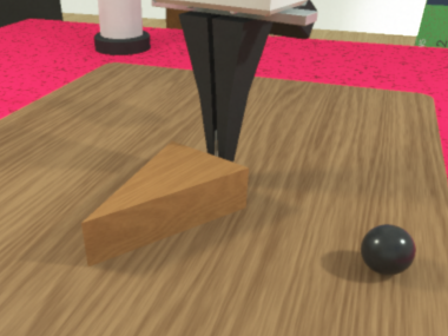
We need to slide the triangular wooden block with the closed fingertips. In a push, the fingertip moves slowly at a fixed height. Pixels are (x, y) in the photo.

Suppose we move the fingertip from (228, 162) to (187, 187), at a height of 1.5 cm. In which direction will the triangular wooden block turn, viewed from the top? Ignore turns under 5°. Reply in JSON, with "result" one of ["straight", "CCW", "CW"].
{"result": "straight"}
